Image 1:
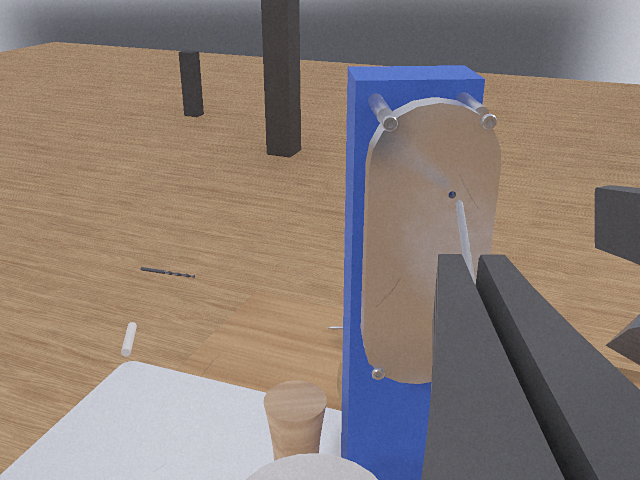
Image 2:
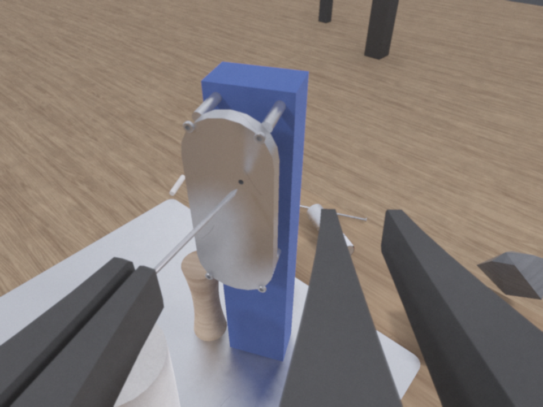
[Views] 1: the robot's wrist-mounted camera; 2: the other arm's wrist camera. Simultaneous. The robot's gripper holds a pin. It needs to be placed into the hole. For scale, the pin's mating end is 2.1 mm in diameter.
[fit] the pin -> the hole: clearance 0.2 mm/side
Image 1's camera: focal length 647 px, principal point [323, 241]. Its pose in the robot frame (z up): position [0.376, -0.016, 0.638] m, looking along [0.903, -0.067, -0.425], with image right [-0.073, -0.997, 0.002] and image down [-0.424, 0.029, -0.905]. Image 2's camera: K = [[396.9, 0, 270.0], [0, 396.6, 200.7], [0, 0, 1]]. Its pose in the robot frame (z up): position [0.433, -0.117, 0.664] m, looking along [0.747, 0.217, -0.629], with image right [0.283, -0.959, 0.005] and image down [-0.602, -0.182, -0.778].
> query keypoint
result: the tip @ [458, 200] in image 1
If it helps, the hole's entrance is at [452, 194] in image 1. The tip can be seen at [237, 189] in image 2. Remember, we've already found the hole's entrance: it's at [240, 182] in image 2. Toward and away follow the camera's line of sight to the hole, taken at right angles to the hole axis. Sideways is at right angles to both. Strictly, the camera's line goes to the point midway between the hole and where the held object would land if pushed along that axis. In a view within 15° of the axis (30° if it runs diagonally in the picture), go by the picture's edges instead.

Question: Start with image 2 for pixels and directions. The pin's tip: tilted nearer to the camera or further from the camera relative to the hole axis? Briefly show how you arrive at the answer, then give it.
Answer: Tip at [237, 189]
30 mm back along its center line: [191, 234]
If it were straight, that would be at [207, 239]
The difference has a component of 5.2 px further from the camera
At about 1.83 px/mm, that's 5.2 / 1.83 = 2.8 mm
Its tail end leans asin(2.8 / 30) = 5° that way, so its tip points nearer to the camera
Final answer: Nearer

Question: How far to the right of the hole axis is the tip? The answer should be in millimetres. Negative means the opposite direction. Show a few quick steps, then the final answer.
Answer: Tip at [237, 189], hole at [240, 182]
Gap along the axis ≈ 5.8 mm
Pushed straight in, it lands at [241, 181]
Its miss has a component of 0.4 px to the right
Scale that way ≈ 2.43 px/mm
Offset = 0.4 / 2.43 = 0.2 mm
Final answer: +0.2
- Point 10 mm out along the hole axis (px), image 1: [460, 207]
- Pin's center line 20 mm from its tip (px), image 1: [462, 227]
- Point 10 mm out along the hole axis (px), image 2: [232, 196]
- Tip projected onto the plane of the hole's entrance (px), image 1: [453, 193]

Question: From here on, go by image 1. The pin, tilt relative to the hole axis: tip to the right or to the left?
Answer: Right

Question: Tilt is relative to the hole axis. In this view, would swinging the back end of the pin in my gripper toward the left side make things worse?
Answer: Yes
